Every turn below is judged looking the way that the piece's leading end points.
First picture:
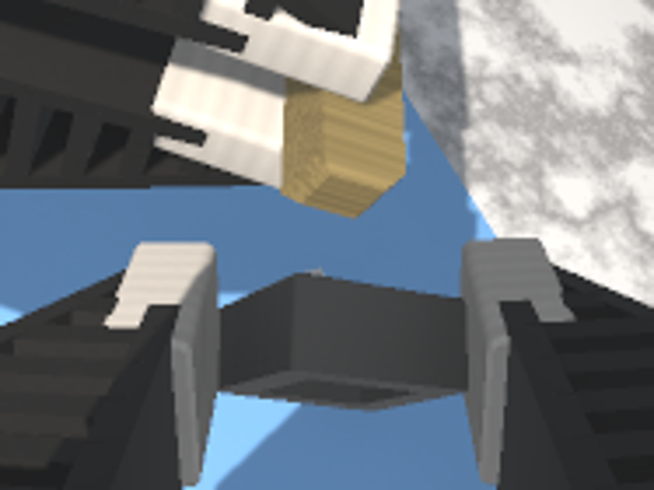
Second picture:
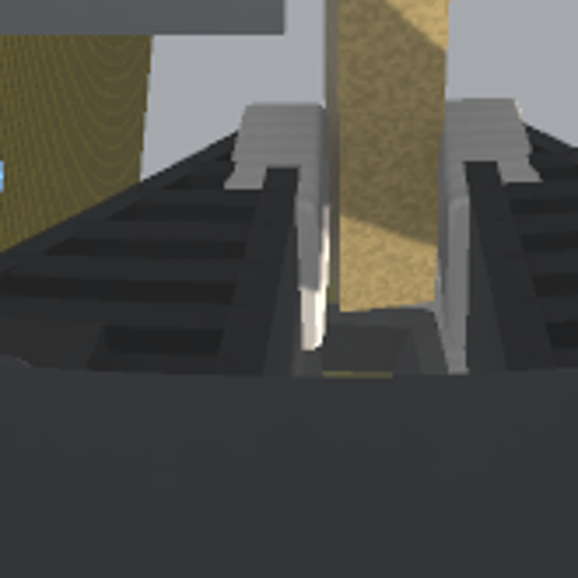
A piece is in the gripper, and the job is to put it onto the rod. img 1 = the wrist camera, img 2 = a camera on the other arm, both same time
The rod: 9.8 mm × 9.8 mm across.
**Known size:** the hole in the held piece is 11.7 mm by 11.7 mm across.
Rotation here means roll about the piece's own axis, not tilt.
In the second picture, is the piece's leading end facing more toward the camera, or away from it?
toward
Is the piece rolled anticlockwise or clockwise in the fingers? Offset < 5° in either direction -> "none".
clockwise
